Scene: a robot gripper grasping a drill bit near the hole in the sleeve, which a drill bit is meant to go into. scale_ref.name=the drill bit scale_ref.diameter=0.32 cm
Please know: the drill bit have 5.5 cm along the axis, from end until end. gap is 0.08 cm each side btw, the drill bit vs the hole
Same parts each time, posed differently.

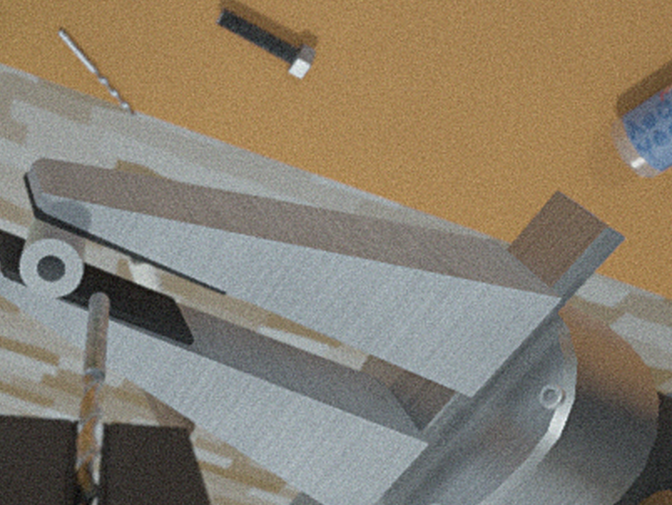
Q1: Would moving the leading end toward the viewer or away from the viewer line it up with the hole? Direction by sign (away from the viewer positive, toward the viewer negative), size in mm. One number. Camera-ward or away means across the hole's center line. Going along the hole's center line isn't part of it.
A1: -3

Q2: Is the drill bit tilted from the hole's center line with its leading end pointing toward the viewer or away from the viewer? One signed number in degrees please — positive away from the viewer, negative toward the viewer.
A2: 0

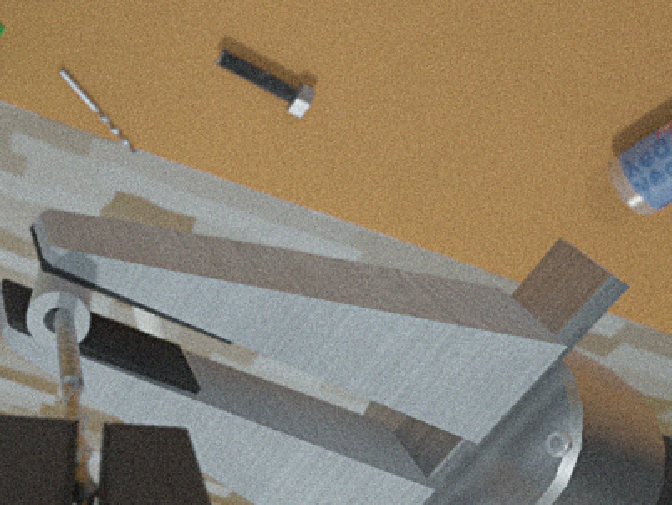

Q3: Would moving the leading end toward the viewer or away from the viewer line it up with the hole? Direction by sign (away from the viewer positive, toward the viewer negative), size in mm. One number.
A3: 1

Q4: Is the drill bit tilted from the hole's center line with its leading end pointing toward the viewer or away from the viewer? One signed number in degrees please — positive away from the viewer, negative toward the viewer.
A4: 3

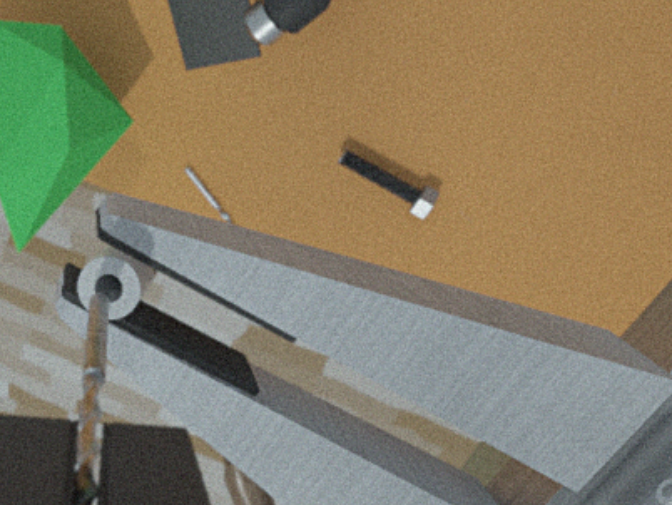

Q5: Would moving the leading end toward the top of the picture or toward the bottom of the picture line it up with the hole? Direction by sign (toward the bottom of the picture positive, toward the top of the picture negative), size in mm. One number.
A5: -2

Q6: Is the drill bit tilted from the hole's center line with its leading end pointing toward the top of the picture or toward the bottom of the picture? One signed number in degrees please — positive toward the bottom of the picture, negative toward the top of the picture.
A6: -11

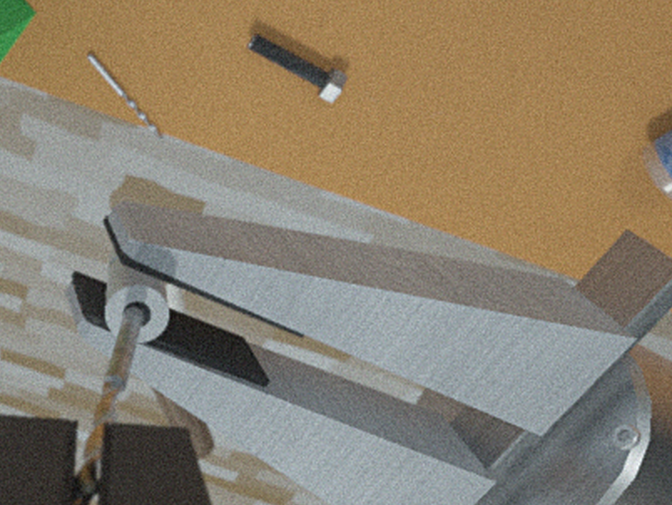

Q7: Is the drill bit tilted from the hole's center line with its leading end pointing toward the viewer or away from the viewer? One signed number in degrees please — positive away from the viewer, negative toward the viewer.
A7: 2

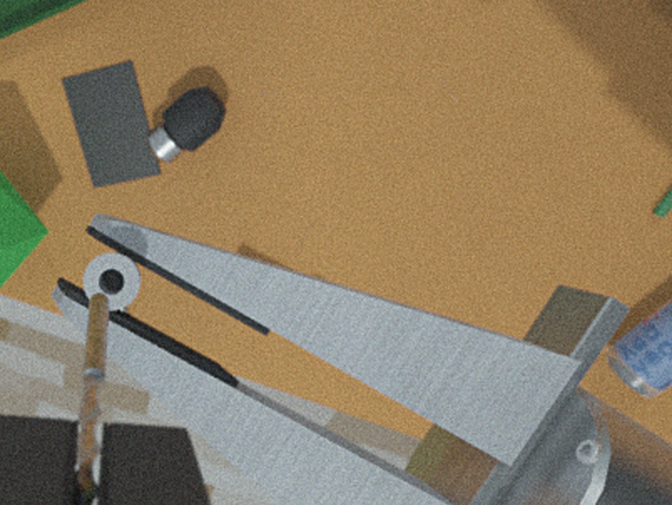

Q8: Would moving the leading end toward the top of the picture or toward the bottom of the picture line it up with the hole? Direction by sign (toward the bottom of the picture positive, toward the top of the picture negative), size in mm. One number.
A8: -2

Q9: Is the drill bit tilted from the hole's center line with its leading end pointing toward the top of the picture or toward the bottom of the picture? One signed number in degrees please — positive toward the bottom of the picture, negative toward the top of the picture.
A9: -22

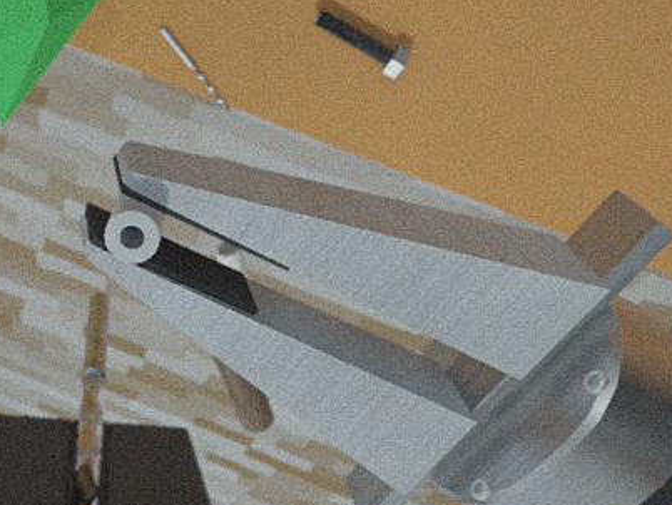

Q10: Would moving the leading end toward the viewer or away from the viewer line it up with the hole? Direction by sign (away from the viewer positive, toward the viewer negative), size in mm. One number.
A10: -1

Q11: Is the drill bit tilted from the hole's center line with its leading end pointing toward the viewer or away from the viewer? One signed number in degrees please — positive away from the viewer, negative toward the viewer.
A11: 2

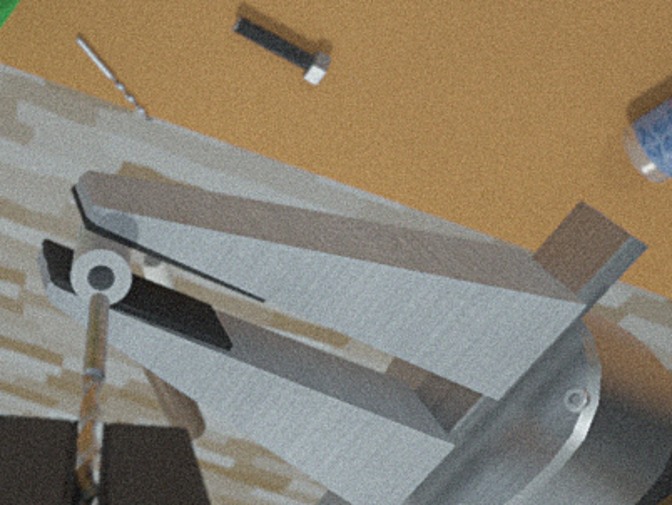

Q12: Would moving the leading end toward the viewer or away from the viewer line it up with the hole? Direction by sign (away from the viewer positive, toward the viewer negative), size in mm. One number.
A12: 0

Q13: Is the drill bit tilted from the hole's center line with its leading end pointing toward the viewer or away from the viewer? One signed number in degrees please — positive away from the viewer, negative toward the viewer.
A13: 0

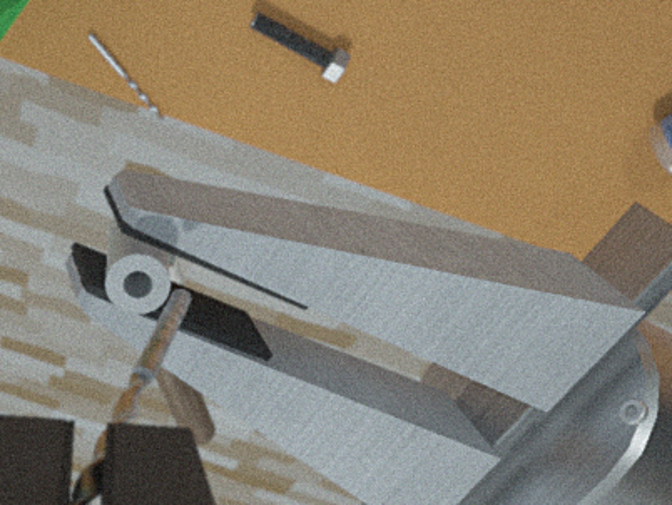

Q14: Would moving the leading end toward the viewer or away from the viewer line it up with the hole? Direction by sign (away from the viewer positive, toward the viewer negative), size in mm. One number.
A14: -2

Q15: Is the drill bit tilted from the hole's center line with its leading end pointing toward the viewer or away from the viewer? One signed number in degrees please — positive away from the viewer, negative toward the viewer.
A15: -1
